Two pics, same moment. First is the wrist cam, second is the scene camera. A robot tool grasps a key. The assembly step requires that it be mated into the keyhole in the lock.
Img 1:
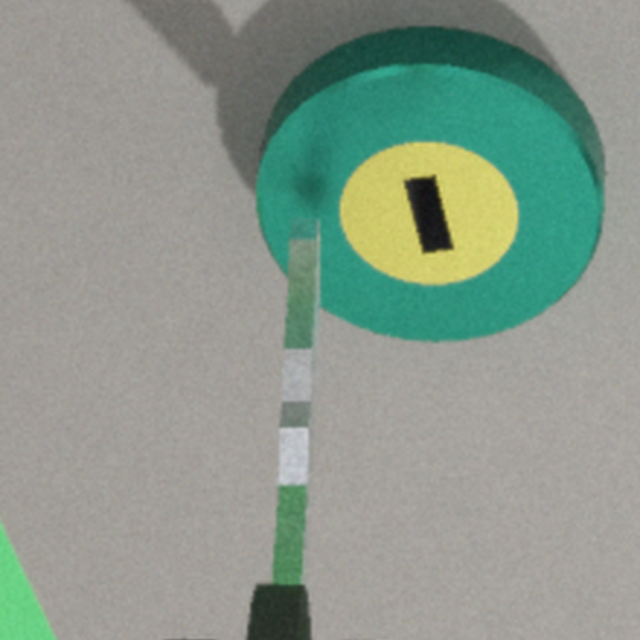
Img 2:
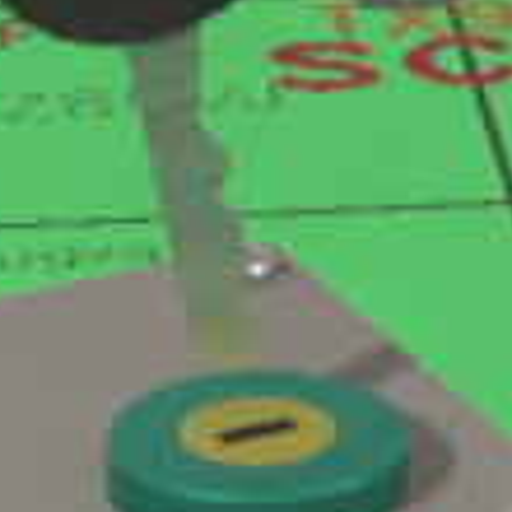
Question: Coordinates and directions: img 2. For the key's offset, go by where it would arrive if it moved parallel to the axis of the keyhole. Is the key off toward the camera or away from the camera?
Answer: away from the camera
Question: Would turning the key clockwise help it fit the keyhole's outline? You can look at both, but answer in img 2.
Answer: No.
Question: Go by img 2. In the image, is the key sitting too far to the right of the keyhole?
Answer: No
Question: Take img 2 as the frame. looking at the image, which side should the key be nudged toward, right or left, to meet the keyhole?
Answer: right
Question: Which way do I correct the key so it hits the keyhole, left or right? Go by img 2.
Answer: right
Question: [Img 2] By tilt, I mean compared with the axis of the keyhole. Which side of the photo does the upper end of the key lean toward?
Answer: The left.
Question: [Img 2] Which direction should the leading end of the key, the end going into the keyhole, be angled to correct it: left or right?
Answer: left
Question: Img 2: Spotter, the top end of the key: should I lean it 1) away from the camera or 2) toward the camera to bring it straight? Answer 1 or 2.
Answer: 1
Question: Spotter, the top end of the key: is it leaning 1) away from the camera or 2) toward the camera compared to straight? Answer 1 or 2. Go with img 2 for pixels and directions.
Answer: 2
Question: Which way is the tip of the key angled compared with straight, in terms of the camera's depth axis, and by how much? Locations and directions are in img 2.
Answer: Away from the camera, 5°
